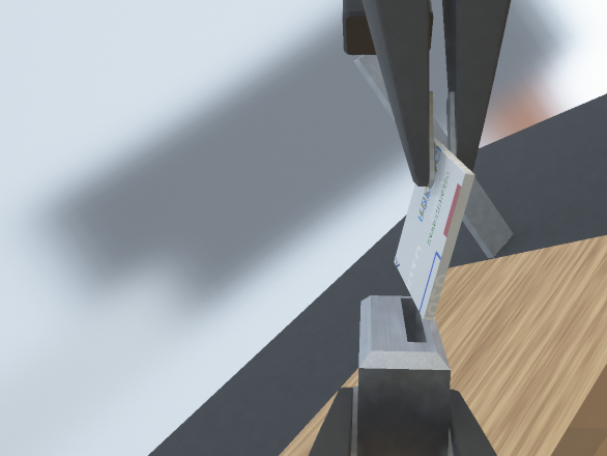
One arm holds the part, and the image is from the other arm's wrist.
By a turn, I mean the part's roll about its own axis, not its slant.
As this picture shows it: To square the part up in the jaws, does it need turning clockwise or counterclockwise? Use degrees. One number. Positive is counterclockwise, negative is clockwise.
-12.4
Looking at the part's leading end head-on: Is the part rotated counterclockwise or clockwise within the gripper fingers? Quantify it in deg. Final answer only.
Clockwise, 12.4°
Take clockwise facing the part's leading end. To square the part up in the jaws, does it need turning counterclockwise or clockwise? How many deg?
Counterclockwise, 12.4°
